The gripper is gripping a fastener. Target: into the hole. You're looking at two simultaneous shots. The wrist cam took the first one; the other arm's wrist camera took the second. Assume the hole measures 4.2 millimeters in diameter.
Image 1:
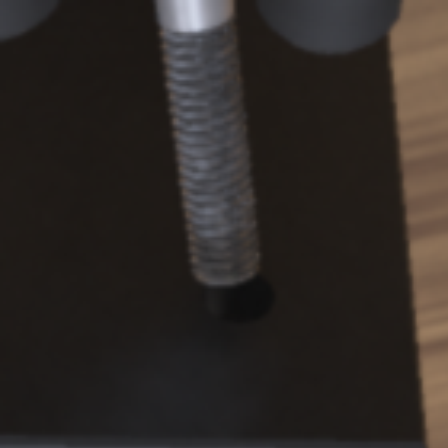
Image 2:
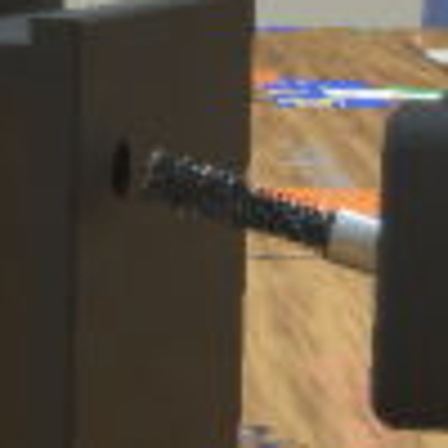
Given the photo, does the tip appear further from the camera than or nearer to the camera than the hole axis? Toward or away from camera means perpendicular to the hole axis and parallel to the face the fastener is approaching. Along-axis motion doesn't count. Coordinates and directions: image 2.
further

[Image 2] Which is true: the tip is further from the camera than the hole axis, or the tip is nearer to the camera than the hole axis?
further

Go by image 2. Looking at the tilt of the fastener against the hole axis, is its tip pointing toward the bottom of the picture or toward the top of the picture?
up

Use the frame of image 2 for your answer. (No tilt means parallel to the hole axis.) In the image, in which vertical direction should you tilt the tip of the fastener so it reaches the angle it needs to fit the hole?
Down

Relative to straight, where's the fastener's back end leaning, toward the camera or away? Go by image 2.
It's leaning away from the camera.

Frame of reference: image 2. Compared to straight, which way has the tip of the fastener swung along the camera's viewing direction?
Toward the camera

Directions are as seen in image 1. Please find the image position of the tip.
(226, 269)

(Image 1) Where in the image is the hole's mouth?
(239, 295)

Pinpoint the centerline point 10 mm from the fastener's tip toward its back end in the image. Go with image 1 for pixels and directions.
(205, 89)

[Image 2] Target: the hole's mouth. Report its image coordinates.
(121, 170)

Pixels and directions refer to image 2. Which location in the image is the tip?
(147, 174)

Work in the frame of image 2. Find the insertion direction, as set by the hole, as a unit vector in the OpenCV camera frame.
[-0.93, -0.09, 0.35]

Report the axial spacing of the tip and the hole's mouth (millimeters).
1.7

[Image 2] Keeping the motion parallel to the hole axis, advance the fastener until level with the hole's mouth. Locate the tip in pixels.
(124, 173)

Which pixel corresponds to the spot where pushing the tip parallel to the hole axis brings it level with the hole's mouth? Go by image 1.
(225, 291)
